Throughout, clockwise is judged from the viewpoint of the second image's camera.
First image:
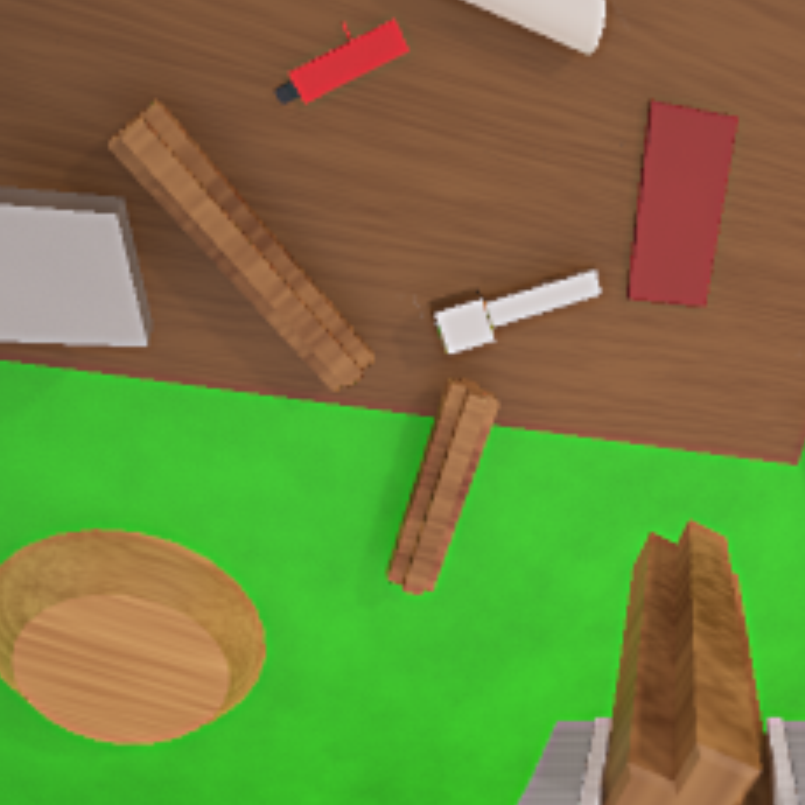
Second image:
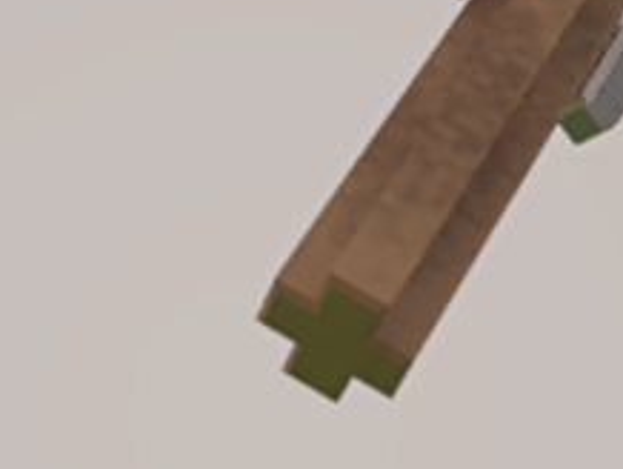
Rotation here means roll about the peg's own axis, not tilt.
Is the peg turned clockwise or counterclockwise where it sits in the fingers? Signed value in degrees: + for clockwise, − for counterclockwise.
-27

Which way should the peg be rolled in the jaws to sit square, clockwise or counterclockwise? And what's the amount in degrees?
Clockwise, 27 deg
